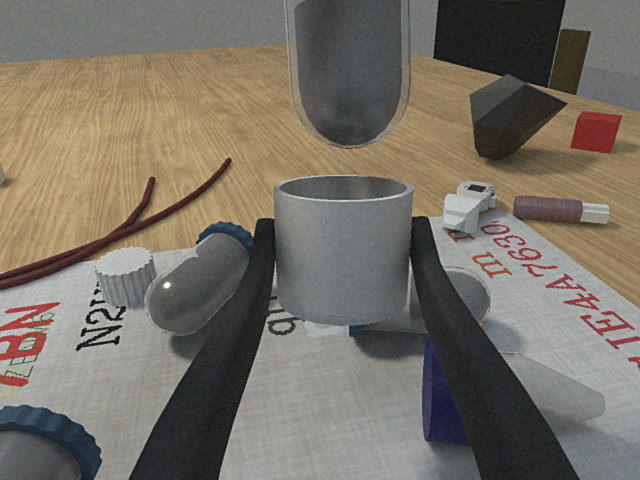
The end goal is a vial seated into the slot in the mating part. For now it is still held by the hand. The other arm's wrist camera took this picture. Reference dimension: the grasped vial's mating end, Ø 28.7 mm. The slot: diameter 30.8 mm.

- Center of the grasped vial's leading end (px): [352, 148]
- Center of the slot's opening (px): [342, 186]
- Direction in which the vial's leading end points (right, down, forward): [0.05, 0.97, 0.23]
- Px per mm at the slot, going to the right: 4.1
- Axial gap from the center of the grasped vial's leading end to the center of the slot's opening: 8.8 mm
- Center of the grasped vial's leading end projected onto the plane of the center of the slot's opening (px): [351, 184]
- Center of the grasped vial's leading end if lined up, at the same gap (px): [343, 149]
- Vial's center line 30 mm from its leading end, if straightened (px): [354, 13]
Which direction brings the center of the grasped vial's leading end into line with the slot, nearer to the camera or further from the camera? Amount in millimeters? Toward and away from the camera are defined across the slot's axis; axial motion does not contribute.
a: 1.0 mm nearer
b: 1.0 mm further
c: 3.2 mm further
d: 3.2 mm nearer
d
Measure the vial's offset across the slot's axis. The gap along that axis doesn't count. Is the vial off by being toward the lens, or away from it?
Away from the lens, 3.2 mm.
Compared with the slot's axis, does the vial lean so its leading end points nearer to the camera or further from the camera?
Nearer
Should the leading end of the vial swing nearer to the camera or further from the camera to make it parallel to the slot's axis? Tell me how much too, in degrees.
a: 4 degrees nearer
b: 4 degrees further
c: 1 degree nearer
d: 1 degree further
b
